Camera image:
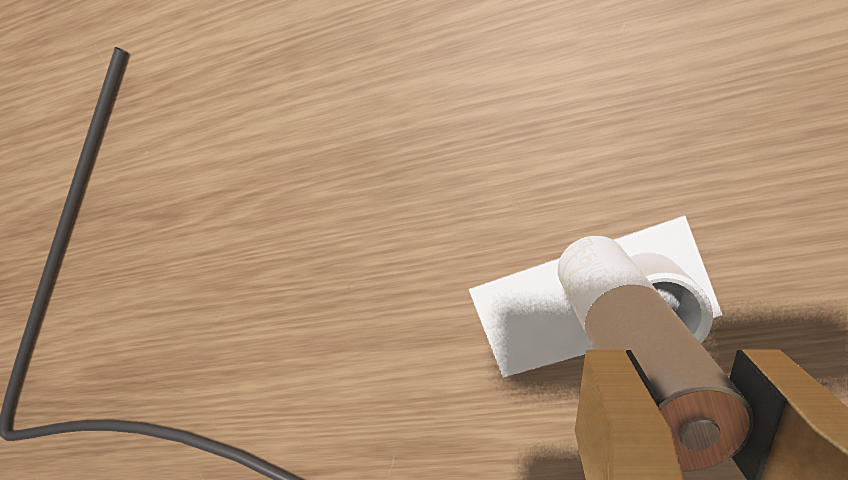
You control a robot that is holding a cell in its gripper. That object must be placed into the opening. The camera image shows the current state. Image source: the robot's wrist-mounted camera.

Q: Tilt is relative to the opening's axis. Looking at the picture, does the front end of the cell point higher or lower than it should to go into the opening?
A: higher
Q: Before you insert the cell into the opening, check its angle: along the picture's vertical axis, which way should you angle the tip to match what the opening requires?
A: Down
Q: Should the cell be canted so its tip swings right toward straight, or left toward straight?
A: Right
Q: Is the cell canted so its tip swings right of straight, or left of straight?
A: Left
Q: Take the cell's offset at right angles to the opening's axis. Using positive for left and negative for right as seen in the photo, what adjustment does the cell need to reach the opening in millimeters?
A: -24.5 mm
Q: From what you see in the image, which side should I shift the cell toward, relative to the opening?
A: The right
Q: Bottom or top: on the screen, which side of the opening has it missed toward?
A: top
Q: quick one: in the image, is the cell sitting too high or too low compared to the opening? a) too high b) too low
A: a
